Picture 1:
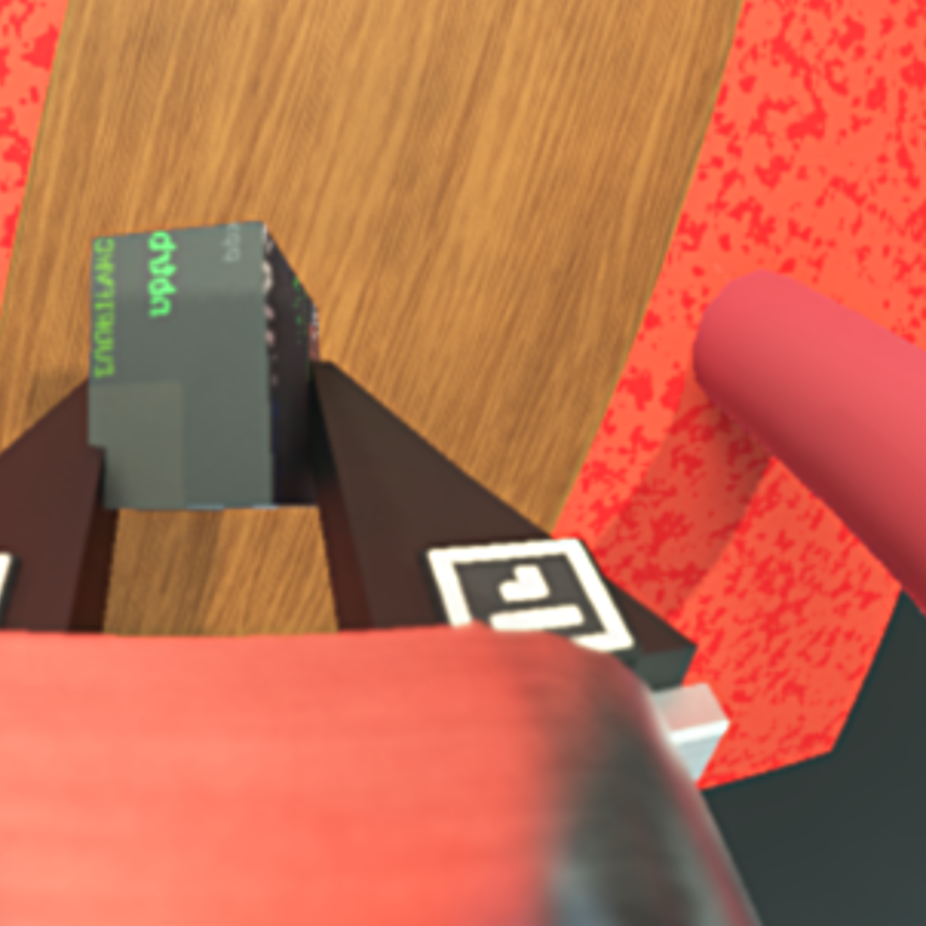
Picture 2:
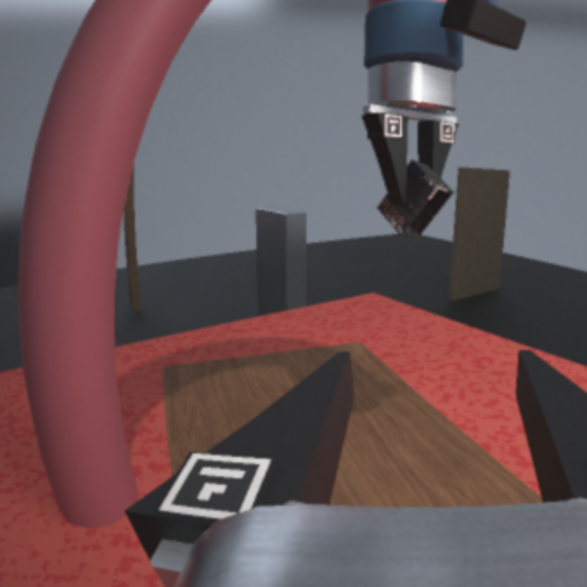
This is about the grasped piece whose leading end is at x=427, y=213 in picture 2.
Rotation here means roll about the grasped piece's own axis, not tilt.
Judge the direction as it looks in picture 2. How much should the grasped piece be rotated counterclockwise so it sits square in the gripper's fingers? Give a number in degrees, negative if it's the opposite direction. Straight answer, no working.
+14

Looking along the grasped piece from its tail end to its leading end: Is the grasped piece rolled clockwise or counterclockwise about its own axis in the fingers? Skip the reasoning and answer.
Counterclockwise

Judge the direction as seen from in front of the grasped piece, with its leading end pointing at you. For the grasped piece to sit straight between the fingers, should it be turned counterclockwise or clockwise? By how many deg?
14° counterclockwise

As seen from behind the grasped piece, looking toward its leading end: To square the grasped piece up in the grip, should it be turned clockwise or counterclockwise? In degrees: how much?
14° clockwise
